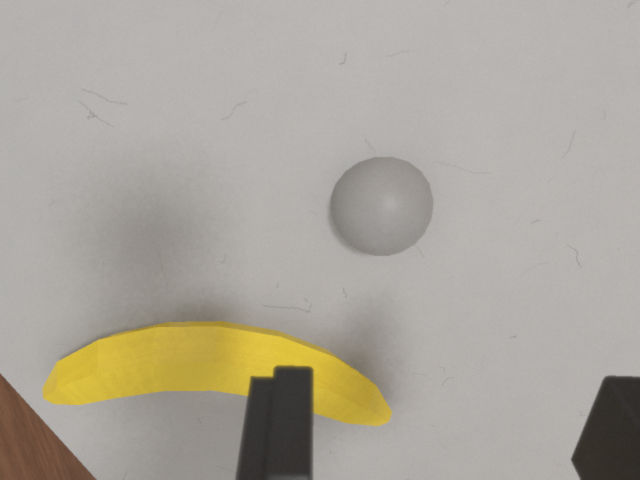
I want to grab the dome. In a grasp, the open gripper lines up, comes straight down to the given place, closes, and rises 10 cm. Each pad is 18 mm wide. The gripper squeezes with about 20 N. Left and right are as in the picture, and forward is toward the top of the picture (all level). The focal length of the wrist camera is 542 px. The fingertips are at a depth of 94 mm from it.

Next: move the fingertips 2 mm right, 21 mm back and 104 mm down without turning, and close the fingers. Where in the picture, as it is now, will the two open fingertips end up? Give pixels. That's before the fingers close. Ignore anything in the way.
[320, 232] and [453, 237]

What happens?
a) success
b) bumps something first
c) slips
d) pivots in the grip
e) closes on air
a
